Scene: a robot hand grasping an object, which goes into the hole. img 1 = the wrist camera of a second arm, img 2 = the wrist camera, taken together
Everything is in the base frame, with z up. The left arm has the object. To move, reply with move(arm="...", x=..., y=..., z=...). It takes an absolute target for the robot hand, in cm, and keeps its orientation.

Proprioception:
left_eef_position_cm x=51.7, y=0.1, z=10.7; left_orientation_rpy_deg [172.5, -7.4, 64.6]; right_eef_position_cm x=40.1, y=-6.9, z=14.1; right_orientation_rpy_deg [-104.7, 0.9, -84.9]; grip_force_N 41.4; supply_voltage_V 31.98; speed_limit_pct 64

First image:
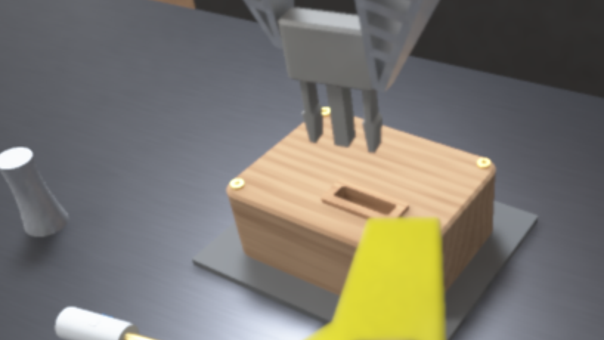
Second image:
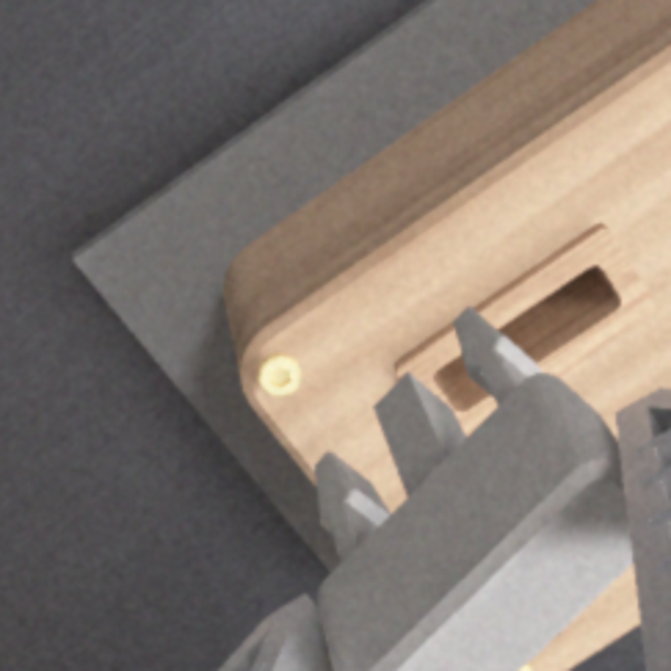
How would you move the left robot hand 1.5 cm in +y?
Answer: move(arm="left", x=51.7, y=1.6, z=10.7)

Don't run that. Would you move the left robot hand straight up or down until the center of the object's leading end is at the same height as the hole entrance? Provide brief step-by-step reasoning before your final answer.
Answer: Now at x=51.7, y=0.1, z=10.7
Move by x=0.0, y=0.0, z=-4.3
x: 51.7 + 0.0 = 51.7
y: 0.1 + 0.0 = 0.1
z: 10.7 - 4.3 = 6.4
Answer: move(arm="left", x=51.7, y=0.1, z=6.4)
